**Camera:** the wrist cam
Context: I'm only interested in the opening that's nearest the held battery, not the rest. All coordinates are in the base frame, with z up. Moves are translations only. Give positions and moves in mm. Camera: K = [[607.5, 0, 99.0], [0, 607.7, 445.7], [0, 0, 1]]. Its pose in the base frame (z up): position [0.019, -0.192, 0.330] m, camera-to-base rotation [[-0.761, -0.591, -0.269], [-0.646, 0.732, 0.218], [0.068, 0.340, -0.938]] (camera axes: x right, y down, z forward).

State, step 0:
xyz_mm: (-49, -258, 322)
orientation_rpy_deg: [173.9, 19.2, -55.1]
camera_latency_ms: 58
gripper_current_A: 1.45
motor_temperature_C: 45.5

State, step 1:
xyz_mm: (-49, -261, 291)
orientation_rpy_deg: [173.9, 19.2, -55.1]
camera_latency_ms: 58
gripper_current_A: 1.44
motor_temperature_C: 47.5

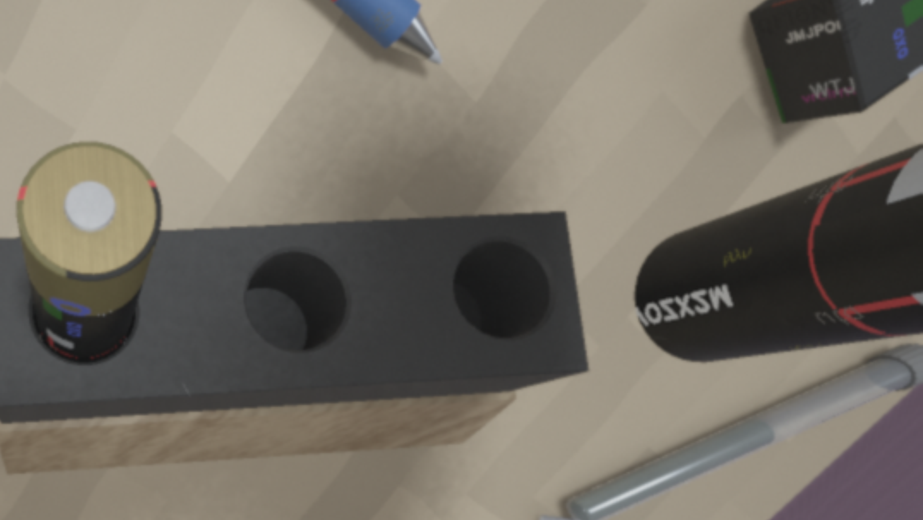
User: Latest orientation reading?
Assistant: [173.9, 19.2, -55.1]
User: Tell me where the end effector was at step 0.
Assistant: (-49, -258, 322)
